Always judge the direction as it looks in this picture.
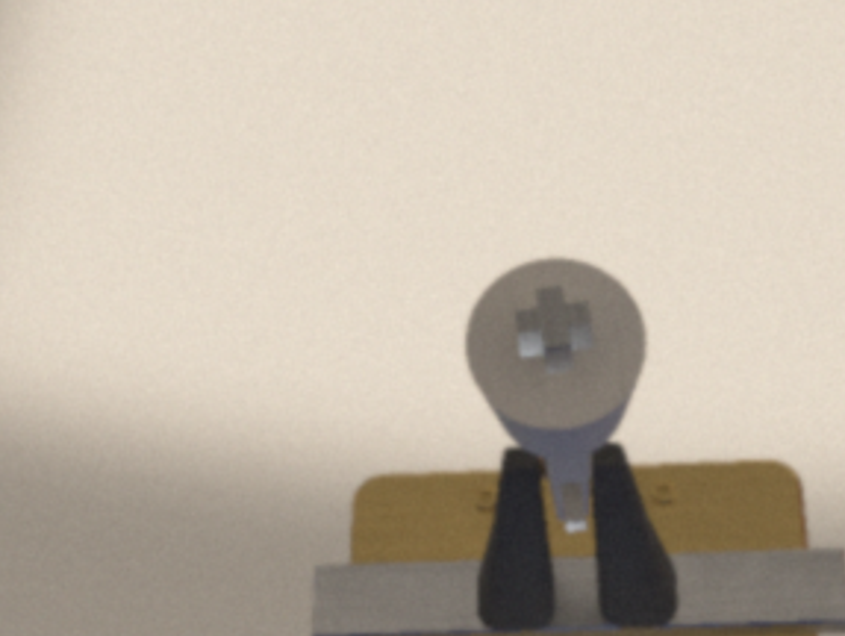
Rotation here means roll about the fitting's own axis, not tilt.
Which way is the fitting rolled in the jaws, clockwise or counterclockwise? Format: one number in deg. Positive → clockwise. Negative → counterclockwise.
-6
